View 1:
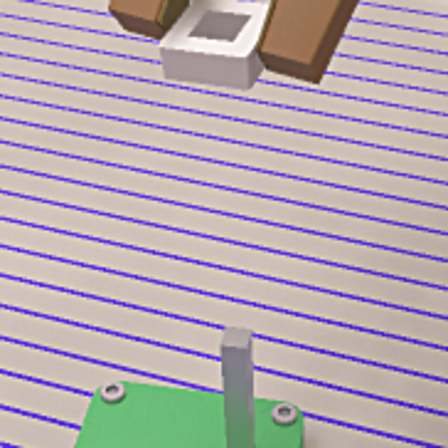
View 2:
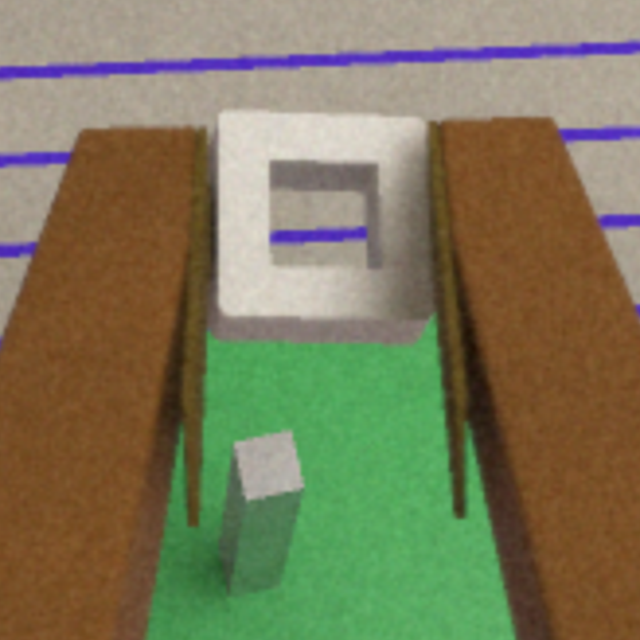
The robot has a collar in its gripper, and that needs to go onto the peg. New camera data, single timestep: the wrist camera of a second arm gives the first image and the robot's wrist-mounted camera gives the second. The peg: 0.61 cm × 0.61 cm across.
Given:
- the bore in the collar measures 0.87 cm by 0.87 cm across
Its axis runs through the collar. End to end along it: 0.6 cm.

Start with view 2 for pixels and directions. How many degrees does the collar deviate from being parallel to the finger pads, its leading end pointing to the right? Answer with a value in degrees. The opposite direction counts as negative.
-9
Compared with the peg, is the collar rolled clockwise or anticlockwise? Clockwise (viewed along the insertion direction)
Clockwise
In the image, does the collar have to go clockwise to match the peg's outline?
No.
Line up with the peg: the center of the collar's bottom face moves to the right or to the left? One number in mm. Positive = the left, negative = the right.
0.0
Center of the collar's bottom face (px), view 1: (224, 59)
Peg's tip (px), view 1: (236, 337)
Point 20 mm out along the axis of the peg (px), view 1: (233, 269)
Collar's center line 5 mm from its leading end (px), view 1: (221, 33)
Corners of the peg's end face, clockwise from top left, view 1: (225, 326), (251, 329), (246, 348), (220, 345)
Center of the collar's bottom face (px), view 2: (312, 242)
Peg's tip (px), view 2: (268, 465)
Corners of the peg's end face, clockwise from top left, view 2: (233, 442), (291, 430), (304, 488), (246, 500)
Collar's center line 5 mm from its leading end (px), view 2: (322, 220)
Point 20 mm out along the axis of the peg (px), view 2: (279, 410)
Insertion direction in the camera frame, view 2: [-0.08, 0.49, 0.87]
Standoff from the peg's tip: 68.9 mm
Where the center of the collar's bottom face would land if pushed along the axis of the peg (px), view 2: (268, 468)
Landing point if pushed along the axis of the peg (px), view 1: (236, 336)
